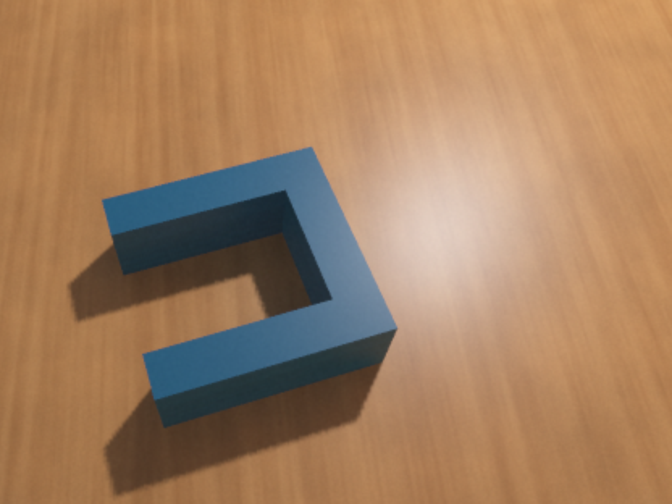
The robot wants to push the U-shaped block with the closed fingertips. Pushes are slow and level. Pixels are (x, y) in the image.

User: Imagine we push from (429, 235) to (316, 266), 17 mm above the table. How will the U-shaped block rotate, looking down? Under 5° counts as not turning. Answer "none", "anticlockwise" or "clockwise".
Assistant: none
